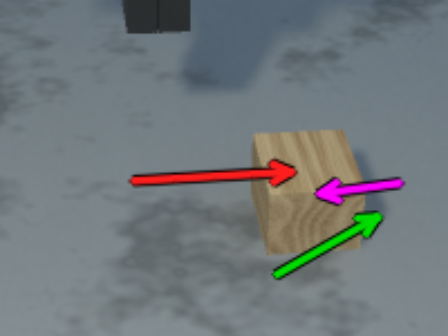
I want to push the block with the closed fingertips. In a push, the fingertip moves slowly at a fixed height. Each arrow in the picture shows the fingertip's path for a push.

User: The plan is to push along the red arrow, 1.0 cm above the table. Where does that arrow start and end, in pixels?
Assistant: From (134, 180) to (291, 171)

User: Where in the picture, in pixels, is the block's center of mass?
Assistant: (305, 190)

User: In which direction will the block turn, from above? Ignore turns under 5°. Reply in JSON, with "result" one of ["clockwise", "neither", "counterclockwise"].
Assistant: {"result": "clockwise"}
